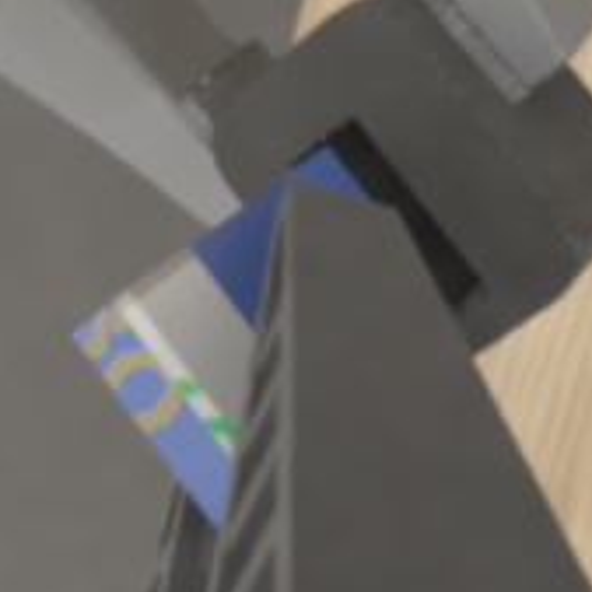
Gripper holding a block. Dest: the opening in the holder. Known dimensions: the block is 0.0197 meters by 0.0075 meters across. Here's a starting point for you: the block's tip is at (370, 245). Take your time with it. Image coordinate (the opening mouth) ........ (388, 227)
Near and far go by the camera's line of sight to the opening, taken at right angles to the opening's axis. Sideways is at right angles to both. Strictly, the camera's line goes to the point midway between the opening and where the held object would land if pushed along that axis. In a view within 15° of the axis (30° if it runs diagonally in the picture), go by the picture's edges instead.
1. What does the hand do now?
Move the block 1 mm away from the camera. Then slide it straight in.

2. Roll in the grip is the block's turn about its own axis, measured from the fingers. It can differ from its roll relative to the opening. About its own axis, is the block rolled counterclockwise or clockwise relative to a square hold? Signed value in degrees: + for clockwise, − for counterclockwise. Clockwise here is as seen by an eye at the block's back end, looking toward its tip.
22

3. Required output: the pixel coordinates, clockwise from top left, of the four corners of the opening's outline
(289, 163), (351, 112), (492, 293), (425, 340)

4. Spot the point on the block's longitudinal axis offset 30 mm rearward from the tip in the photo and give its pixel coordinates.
(204, 388)

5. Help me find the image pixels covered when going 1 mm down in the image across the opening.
10.3

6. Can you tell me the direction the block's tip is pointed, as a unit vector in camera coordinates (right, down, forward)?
[0.45, -0.25, 0.86]

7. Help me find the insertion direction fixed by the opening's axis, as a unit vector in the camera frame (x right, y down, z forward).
[0.45, -0.25, 0.86]

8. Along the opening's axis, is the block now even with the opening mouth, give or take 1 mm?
No

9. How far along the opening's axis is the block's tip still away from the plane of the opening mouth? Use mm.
6 mm

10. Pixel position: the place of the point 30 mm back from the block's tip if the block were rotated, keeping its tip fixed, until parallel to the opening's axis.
(204, 389)

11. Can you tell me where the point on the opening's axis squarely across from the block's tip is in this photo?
(363, 249)

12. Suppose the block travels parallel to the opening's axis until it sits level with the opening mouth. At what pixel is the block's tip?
(395, 223)

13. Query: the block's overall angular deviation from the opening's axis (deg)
0°
